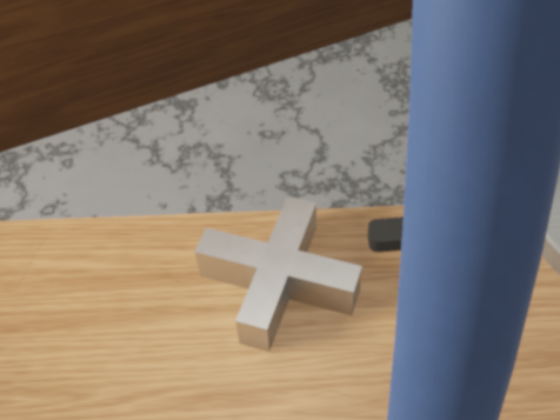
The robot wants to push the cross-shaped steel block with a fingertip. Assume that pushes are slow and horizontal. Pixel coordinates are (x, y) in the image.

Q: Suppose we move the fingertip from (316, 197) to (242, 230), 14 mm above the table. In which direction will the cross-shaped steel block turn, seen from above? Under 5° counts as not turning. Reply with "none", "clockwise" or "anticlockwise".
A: anticlockwise
